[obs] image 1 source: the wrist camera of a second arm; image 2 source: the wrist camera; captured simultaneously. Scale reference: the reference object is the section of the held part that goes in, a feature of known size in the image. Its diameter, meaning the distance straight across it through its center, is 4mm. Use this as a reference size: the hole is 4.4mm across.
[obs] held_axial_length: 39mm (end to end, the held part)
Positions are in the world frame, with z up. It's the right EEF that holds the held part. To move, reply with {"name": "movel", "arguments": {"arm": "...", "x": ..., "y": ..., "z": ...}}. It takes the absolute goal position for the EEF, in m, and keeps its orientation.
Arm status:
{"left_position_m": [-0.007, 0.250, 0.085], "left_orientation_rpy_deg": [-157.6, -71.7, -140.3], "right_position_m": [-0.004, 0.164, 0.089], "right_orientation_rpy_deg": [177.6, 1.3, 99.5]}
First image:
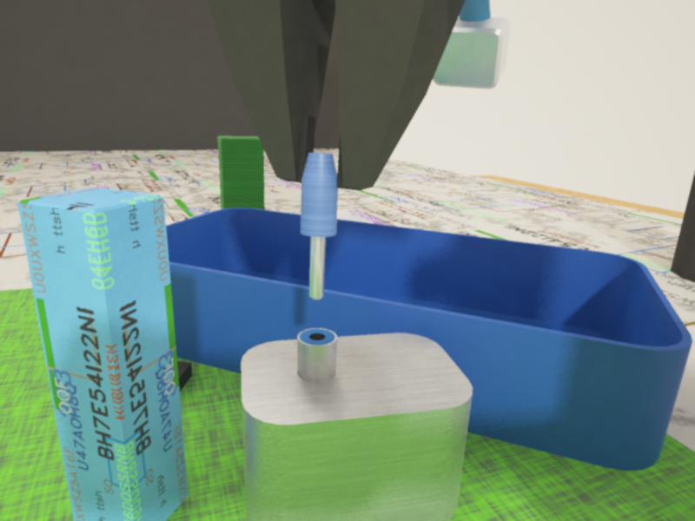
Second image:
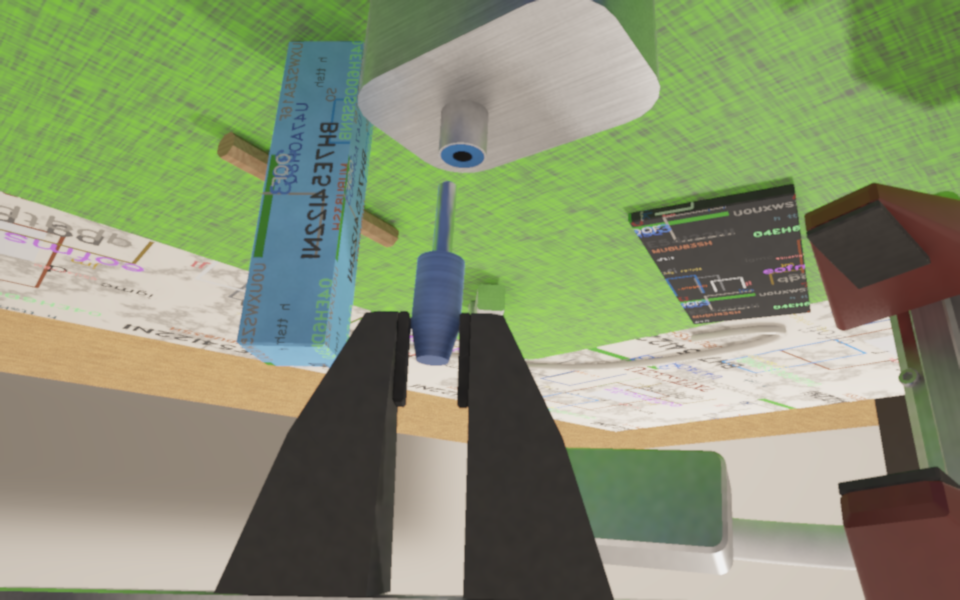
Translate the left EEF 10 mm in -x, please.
{"name": "movel", "arguments": {"arm": "left", "x": -0.017, "y": 0.250, "z": 0.085}}
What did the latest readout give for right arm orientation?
[177.6, 1.3, 99.5]
